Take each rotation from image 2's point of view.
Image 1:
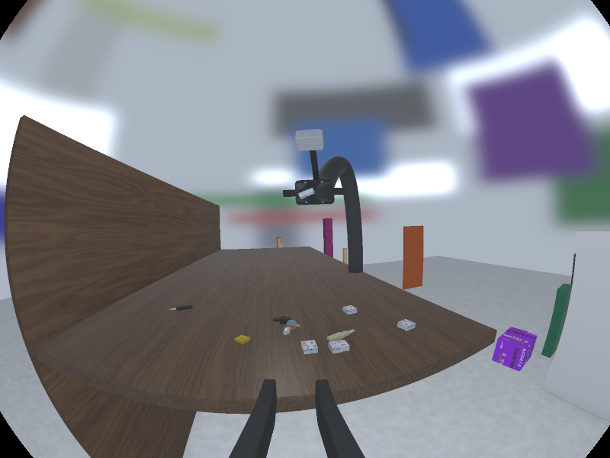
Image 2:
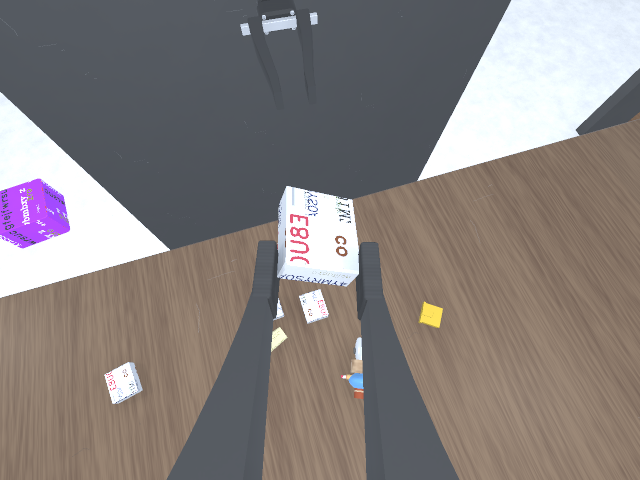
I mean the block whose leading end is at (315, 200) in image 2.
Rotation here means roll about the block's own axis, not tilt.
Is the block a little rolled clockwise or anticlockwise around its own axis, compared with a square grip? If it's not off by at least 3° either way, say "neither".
Clockwise

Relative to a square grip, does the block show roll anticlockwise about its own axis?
No
